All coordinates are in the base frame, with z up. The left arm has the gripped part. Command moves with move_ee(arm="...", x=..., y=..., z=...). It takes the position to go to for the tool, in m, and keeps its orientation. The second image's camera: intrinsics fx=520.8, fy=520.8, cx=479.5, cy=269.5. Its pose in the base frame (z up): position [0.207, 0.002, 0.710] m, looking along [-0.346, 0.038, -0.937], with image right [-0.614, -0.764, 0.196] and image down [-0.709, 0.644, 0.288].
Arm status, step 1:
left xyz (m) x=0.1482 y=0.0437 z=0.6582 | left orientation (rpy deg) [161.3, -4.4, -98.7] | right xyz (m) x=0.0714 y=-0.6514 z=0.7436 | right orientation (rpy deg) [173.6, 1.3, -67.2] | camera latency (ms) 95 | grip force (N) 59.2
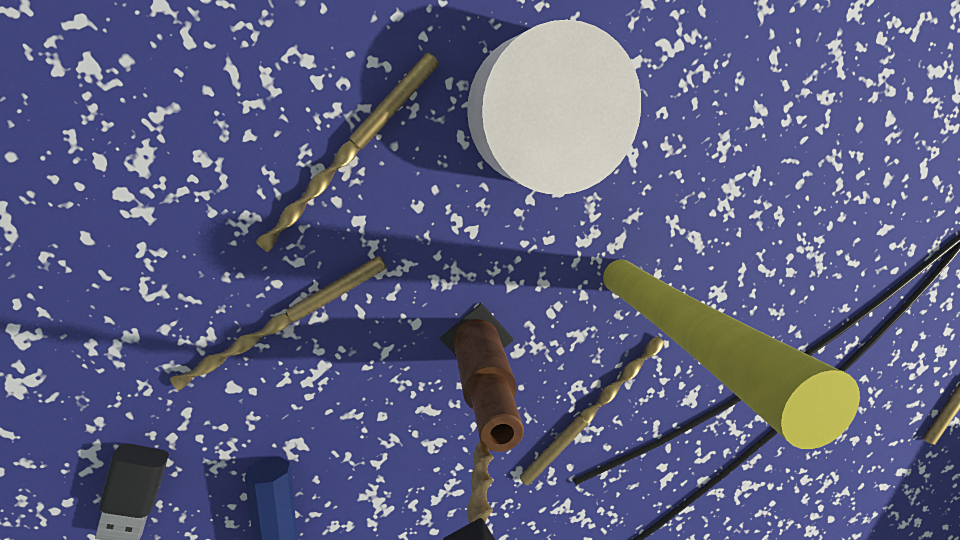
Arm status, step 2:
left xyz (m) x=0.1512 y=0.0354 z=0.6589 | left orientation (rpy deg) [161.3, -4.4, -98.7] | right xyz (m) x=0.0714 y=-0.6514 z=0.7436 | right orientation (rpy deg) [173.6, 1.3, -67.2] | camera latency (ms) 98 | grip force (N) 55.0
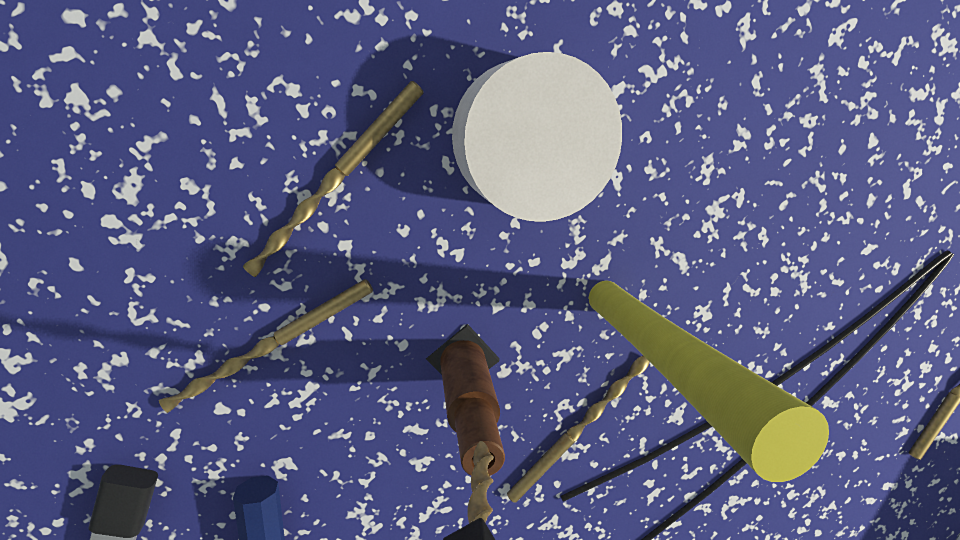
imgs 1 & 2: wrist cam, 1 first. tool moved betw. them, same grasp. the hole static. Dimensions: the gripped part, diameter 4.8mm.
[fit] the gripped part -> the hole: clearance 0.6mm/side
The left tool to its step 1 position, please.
move_ee(arm="left", x=0.1482, y=0.0437, z=0.6582)

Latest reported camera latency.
98 ms

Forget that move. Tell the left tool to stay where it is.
move_ee(arm="left", x=0.1512, y=0.0354, z=0.6589)
